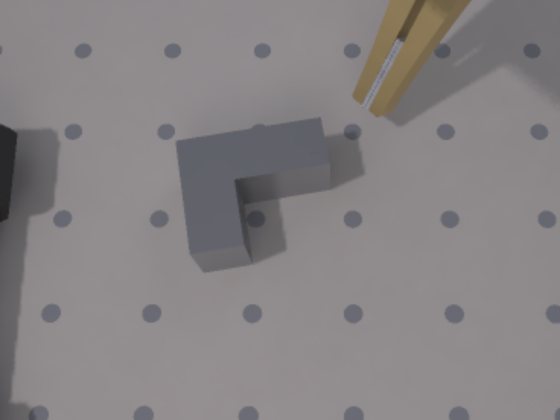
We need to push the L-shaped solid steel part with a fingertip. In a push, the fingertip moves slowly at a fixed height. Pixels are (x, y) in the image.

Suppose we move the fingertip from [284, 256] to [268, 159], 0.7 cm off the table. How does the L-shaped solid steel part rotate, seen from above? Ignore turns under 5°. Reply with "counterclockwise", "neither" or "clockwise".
counterclockwise
